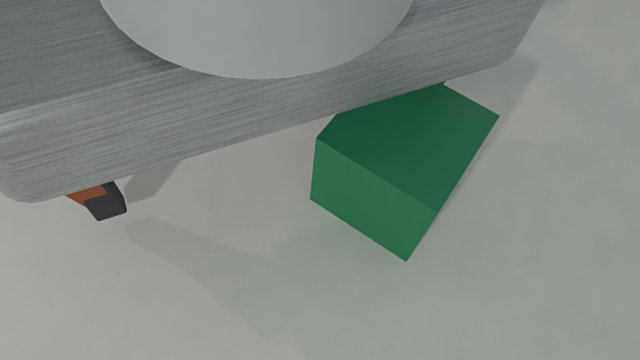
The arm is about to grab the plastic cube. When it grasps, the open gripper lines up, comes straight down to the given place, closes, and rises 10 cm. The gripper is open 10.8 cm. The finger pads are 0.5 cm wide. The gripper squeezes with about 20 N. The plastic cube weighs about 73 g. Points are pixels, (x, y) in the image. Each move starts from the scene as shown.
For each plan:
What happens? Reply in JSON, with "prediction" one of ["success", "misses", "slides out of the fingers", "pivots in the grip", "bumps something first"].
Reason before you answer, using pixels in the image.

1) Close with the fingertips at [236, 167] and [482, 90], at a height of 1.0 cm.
Way in: clear.
The fingers overlap it by 3.4 cm from their tips.
They meet a corner or a slope.
That's too steep for friction to hold.
Answer: {"prediction": "slides out of the fingers"}

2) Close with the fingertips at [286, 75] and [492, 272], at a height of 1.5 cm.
Way in: clear.
The fingers overlap it by 2.9 cm from their tips.
Width at the pads: 4.4 cm
Once gripped, the pads press on it about 10° from head-on.
Weight: about 73 g
Center of mass: [397, 160], 0.2 cm horizontally from the middle of where it's gripped
The pads can hold that.
Answer: {"prediction": "success"}

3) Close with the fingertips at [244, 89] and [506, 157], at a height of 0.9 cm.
Way in: clear.
The fingers overlap it by 3.4 cm from their tips.
They meet a corner or a slope.
That's too steep for friction to hold.
Answer: {"prediction": "slides out of the fingers"}
